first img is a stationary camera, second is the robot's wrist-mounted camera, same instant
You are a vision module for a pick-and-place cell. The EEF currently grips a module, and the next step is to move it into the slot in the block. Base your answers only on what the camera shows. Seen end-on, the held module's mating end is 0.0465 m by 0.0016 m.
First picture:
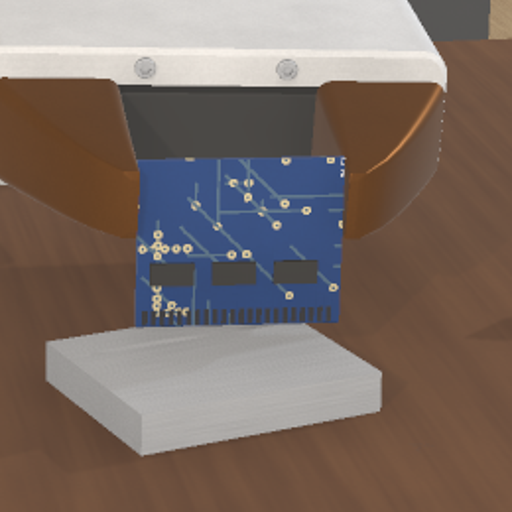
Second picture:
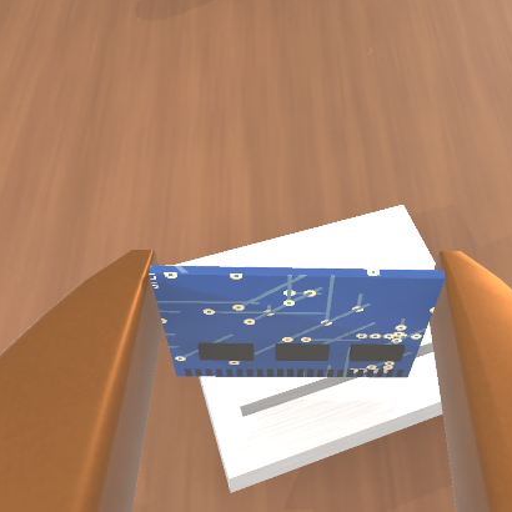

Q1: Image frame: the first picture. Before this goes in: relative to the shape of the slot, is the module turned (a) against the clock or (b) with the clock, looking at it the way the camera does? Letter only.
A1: b
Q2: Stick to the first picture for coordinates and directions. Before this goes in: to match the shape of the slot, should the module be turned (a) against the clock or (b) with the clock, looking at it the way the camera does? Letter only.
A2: a
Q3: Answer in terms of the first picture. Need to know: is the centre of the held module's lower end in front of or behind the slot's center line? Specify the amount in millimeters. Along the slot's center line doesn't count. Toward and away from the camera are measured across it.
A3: 2.7 mm behind
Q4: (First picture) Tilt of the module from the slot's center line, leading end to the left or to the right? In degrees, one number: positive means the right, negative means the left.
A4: -1
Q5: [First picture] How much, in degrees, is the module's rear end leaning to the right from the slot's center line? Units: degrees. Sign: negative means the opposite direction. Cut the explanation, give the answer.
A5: 1
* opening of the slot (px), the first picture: (185, 338)
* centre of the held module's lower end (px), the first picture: (237, 324)
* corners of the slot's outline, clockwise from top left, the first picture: (88, 352), (274, 321), (279, 324), (92, 355)
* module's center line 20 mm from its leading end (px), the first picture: (239, 240)
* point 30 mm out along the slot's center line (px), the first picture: (186, 211)
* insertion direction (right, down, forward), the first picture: [-0.01, 0.95, 0.32]
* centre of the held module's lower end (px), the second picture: (293, 373)
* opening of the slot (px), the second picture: (351, 374)
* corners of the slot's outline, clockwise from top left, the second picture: (239, 406), (448, 336), (453, 345), (242, 416)
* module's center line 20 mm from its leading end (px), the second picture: (296, 327)
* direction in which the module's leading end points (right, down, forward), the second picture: [-0.08, 0.63, 0.78]
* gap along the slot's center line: 2.6 mm
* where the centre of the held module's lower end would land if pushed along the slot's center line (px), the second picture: (293, 379)
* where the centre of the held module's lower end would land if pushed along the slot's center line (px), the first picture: (237, 334)
